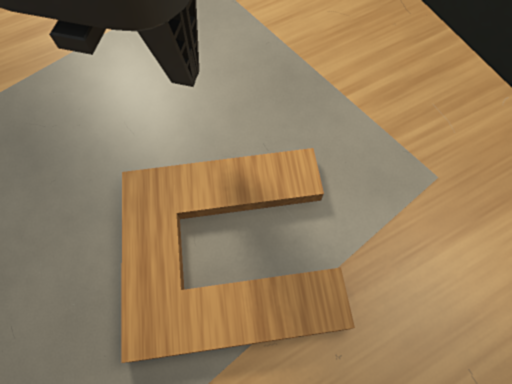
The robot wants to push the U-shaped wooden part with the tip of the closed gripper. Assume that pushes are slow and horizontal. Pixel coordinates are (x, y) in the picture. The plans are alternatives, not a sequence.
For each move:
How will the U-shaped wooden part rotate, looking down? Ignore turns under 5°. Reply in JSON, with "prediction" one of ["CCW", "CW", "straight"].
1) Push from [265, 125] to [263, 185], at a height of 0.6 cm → {"prediction": "CW"}
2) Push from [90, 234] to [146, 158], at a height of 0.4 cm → {"prediction": "CW"}
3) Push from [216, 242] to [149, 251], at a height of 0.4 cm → {"prediction": "straight"}
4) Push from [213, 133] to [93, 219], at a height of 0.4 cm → {"prediction": "CCW"}
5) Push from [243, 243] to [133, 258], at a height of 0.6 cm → {"prediction": "straight"}
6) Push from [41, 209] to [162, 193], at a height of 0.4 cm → {"prediction": "CW"}
